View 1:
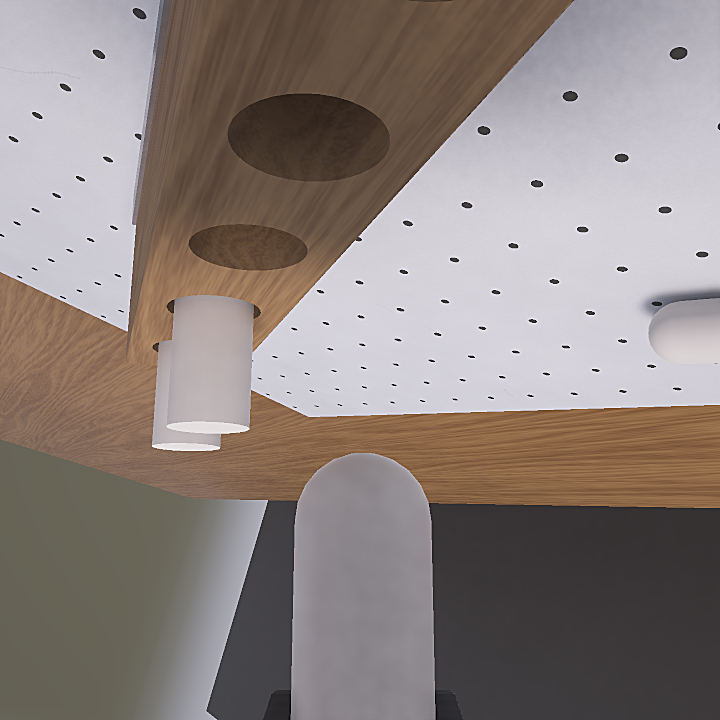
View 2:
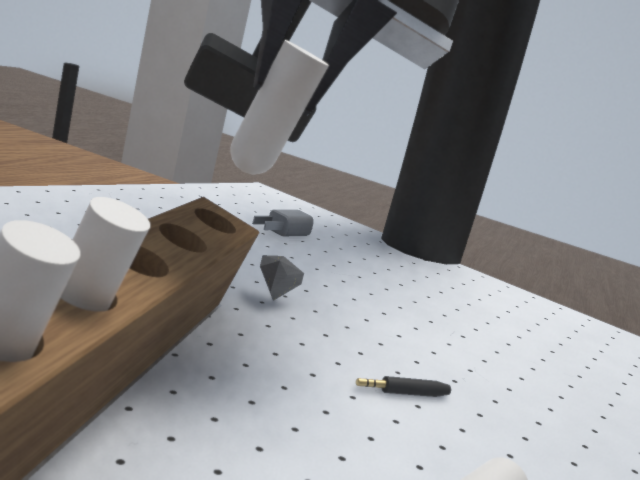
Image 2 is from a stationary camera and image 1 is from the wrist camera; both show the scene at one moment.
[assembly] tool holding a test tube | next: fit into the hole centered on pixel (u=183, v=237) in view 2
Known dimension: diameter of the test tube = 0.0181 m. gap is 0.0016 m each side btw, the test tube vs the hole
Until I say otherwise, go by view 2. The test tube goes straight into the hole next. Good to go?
Not yet. Move the test tube 9 mm left and 11 mm away from the camera. Then slide it straight in.
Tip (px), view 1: [363, 454]
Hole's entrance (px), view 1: [309, 142]
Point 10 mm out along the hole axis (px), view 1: [308, 212]
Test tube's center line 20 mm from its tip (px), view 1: [363, 609]
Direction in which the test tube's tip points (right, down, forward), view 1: [0.00, -0.97, 0.22]
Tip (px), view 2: [243, 170]
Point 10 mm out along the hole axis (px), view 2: [193, 217]
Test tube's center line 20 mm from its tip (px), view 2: [268, 124]
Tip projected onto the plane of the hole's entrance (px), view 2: [197, 256]
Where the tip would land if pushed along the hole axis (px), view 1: [363, 184]

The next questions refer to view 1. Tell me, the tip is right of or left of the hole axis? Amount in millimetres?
8 mm right

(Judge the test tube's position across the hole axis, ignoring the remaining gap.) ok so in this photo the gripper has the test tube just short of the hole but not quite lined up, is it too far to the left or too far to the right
too far to the right
